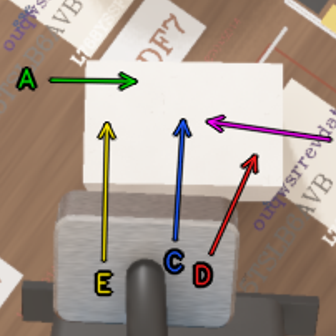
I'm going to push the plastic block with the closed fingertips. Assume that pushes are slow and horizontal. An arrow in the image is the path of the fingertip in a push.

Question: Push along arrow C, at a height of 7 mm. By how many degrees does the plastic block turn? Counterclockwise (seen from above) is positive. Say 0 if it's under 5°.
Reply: 0
